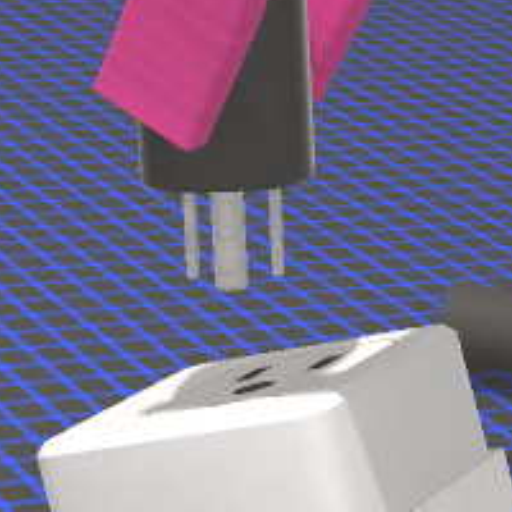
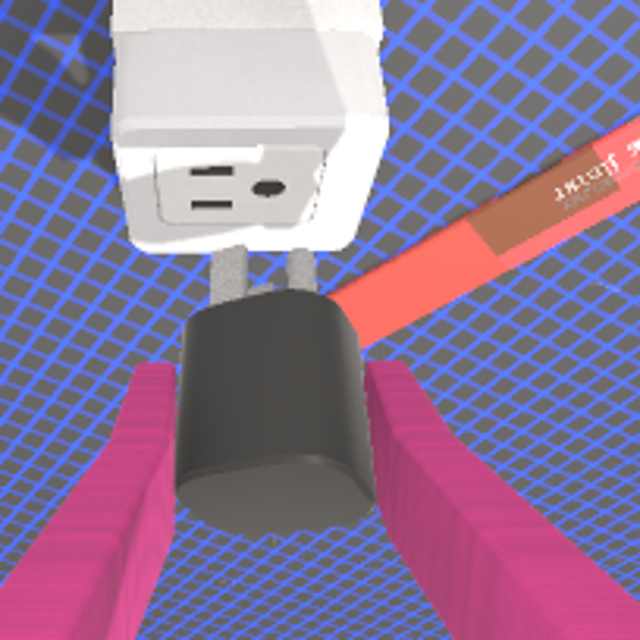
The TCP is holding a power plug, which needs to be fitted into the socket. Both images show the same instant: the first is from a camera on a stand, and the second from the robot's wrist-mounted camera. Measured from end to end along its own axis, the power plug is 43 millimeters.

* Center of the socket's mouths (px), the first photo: [272, 377]
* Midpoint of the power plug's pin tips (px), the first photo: [234, 281]
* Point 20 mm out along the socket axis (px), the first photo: [238, 247]
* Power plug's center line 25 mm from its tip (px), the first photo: [225, 112]
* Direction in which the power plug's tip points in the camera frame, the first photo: [0.05, 1.00, 0.06]
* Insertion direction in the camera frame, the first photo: [0.25, 0.97, 0.00]
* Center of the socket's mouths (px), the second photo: [238, 188]
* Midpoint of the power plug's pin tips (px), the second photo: [270, 261]
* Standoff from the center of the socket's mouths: 15.9 mm
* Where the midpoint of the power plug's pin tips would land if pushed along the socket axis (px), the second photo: [265, 185]
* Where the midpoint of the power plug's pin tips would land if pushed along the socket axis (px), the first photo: [261, 385]
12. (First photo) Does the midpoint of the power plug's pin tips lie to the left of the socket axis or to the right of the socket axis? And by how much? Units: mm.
Left, 1.8 mm
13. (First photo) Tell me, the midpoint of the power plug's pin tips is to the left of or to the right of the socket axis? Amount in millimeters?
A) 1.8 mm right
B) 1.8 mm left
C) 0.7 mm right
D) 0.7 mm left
B
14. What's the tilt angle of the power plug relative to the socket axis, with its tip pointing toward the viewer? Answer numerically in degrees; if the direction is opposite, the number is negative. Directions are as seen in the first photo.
-4
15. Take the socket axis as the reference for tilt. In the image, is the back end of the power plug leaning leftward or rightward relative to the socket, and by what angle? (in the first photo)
Rightward, 12°
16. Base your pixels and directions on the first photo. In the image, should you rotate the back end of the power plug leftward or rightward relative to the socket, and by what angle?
Leftward, 12°
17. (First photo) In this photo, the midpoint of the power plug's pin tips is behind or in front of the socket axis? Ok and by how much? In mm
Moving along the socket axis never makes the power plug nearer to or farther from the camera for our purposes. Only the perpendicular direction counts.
In front, 5.1 mm
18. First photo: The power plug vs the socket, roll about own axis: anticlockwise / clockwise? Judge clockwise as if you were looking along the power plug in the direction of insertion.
Anticlockwise
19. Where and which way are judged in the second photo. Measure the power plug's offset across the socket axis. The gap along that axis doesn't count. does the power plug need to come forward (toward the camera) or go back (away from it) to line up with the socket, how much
back, 0.7 mm
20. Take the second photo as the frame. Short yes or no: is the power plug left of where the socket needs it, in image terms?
No
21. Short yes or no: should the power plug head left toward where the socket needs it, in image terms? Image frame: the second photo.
Yes
